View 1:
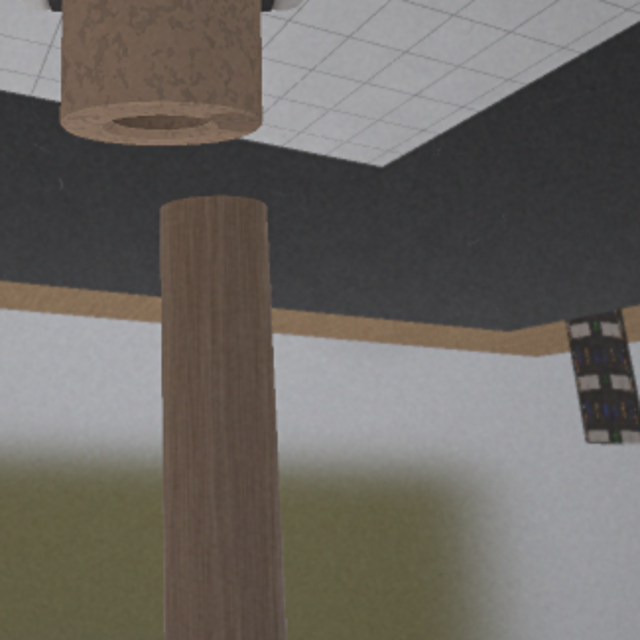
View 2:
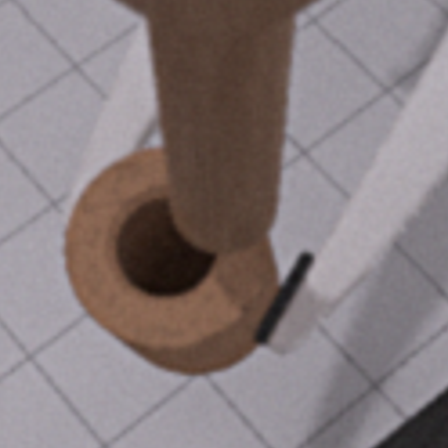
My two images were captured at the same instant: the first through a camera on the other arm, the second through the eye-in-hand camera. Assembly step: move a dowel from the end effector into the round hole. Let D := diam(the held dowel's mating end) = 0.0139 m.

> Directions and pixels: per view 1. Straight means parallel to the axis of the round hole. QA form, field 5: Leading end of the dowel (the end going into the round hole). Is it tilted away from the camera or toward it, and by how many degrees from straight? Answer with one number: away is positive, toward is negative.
8.5°
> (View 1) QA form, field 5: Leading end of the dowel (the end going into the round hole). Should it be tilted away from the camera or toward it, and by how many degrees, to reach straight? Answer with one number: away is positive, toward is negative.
-8.5°
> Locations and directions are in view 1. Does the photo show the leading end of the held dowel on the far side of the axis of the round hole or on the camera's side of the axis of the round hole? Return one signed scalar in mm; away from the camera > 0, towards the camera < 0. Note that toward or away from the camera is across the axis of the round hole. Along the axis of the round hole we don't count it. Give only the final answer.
-6.8
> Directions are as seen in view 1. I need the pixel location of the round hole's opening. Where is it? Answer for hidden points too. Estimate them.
[161, 128]
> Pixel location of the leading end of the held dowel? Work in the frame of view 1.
[213, 208]
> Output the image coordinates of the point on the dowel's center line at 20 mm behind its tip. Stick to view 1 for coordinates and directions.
[217, 364]
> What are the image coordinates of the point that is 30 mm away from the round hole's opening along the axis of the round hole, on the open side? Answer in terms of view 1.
[161, 339]
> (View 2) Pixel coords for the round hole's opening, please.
[165, 245]
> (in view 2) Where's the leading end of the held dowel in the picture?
[225, 203]
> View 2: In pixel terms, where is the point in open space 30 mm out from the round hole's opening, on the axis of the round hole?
[129, 192]
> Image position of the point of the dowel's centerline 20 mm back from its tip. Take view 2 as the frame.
[223, 139]
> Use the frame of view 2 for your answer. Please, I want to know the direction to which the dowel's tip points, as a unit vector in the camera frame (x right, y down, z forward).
[0.01, 0.28, 0.96]
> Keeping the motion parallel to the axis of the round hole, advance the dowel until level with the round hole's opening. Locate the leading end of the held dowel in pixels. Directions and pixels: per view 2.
[232, 224]
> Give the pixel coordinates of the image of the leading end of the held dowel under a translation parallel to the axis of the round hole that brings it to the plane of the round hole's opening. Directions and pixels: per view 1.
[212, 117]
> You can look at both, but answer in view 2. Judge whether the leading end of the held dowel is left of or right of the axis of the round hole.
Right
